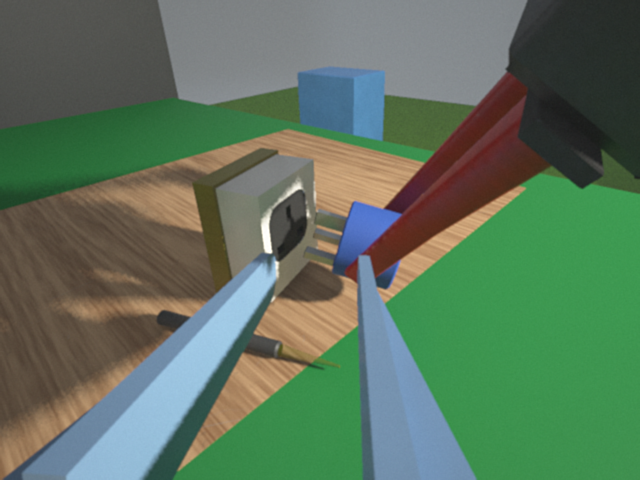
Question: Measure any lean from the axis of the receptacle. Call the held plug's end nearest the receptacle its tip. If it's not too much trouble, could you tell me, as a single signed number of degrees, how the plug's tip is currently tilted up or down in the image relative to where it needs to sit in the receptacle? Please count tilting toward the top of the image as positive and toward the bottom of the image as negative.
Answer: +5°
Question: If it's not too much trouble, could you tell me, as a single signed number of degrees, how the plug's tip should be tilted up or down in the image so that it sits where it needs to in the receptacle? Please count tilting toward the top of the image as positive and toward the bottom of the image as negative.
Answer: -5°
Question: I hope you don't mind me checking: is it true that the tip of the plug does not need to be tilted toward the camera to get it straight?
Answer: Yes
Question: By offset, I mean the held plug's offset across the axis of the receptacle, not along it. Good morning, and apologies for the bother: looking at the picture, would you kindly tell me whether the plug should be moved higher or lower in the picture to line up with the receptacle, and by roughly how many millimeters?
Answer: Lower, by 1 mm
